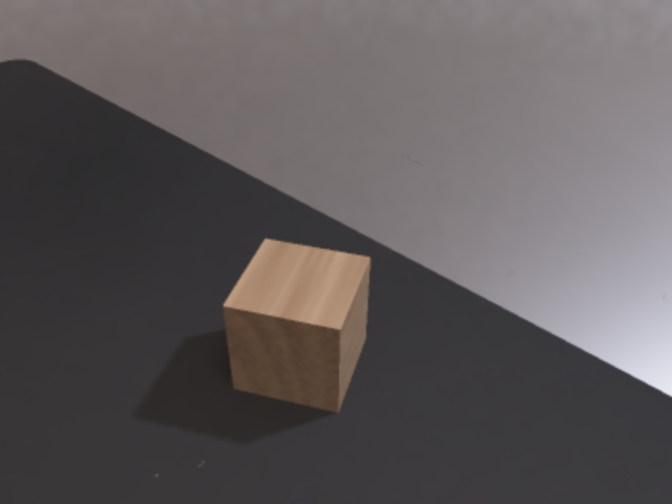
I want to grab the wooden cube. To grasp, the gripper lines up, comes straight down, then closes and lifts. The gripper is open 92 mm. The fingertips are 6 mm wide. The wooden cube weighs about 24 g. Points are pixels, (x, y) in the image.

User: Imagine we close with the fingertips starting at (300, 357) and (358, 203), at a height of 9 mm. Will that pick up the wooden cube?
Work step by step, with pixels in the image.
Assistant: Way in: a finger hits the wooden cube at (307, 298).
Answer: No.
